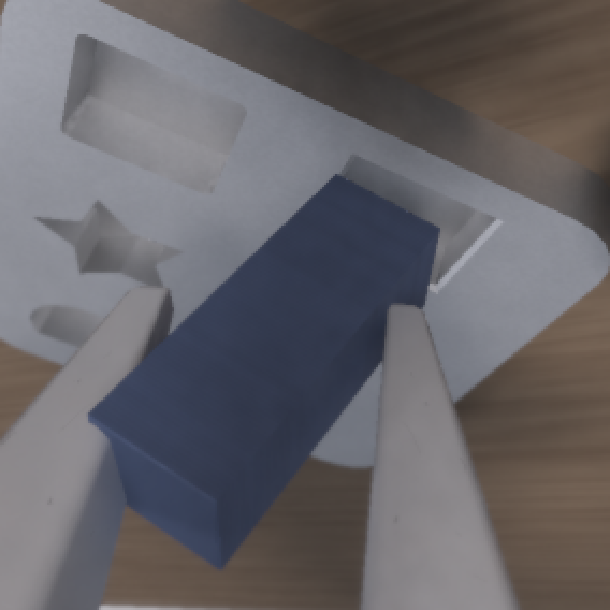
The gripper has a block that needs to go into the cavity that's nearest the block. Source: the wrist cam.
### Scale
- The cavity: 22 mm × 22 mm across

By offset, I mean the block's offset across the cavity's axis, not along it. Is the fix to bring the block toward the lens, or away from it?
Away from the lens, 10.7 mm.
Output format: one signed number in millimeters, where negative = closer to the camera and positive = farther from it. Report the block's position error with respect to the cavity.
-10.7
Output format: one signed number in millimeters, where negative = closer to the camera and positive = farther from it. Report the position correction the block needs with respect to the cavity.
10.7
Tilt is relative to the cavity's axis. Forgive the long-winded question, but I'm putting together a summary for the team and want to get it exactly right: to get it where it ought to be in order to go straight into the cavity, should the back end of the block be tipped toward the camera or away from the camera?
Away
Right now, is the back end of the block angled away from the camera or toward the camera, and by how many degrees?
Toward the camera, 4 degrees
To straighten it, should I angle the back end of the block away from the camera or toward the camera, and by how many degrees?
Away from the camera, 4 degrees
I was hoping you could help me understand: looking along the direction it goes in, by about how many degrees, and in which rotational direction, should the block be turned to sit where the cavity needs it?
19° clockwise
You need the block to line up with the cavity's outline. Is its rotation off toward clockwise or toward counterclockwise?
It's off toward counterclockwise.
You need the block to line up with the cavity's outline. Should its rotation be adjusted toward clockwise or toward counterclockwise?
It should be adjusted toward clockwise.
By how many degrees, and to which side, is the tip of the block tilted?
20° to the right
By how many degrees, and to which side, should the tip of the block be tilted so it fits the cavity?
20° to the left
